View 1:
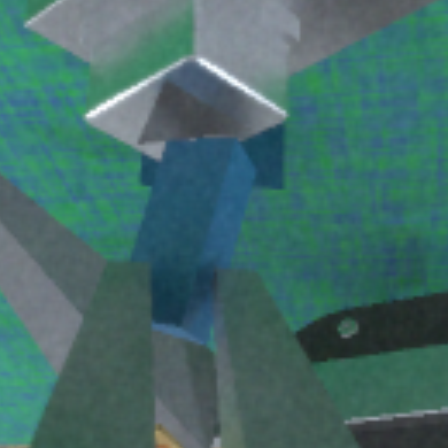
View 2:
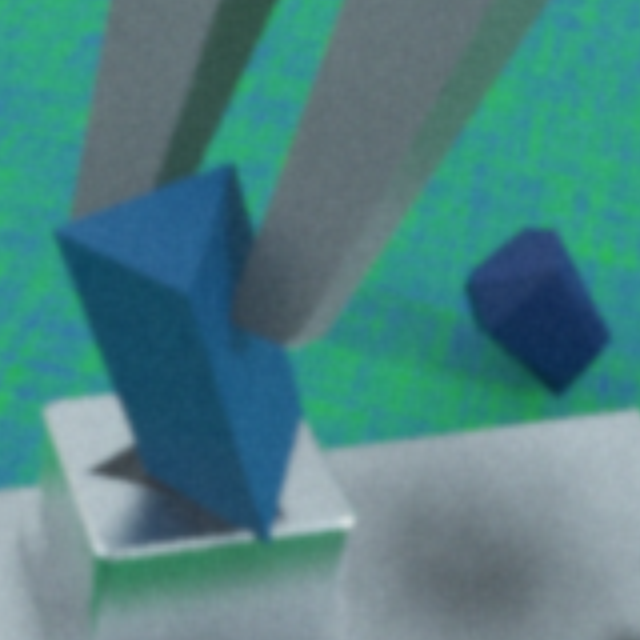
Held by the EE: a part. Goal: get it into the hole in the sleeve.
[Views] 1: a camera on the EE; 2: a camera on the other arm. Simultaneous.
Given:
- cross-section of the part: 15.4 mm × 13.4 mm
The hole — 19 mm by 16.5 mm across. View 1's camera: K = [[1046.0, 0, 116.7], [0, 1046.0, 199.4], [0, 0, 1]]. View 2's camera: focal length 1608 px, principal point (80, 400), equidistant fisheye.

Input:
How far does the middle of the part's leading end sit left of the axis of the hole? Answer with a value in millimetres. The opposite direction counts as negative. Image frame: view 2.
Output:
-3.9
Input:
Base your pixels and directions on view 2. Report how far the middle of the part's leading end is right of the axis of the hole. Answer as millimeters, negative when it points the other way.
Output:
+3.9
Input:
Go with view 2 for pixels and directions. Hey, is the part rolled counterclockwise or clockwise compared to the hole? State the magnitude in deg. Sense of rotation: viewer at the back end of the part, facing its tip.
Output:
Clockwise, 32.0°
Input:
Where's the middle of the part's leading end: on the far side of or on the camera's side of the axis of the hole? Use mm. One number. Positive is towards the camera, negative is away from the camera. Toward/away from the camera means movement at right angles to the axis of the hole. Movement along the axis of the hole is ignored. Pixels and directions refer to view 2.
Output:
+5.1
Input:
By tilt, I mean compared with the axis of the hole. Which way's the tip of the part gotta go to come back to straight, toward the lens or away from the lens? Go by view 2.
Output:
Toward
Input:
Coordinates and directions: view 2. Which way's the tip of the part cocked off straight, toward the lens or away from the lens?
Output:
Away
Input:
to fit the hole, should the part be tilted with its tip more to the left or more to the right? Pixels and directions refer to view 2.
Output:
left
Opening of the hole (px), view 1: (184, 119)
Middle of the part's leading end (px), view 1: (219, 149)
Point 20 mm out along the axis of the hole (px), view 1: (179, 234)
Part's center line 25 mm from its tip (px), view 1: (174, 303)
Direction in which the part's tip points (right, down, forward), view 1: [0.29, -0.93, 0.21]
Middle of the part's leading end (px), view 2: (239, 474)
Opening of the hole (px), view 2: (197, 458)
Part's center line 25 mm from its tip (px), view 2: (170, 266)
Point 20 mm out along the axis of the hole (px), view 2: (223, 280)
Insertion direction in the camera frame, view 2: [-0.06, 0.78, 0.62]
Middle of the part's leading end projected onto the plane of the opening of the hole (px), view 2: (234, 501)
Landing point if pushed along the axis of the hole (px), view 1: (220, 132)
